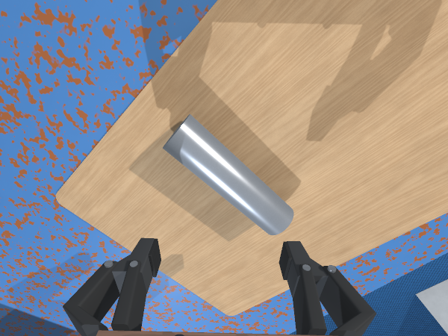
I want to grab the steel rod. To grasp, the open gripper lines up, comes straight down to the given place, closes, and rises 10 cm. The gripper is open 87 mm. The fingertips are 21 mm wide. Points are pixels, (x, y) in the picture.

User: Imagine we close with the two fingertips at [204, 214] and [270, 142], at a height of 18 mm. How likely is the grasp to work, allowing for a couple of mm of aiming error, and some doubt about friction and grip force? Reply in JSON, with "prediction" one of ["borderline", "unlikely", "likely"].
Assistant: {"prediction": "borderline"}
